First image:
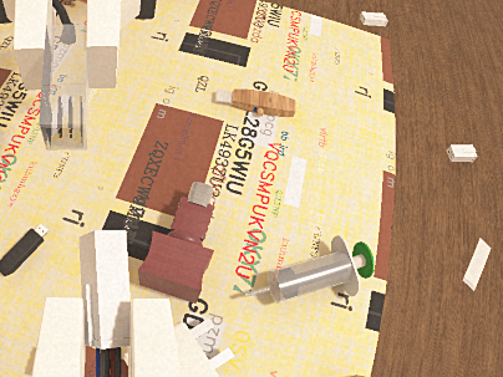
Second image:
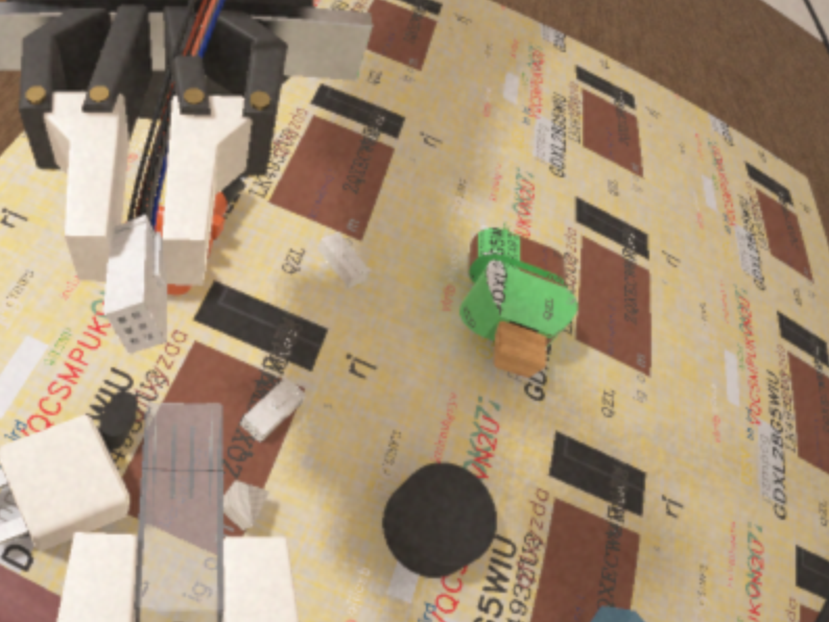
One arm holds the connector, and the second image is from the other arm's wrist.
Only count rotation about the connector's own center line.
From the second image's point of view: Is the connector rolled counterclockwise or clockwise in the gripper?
Counterclockwise
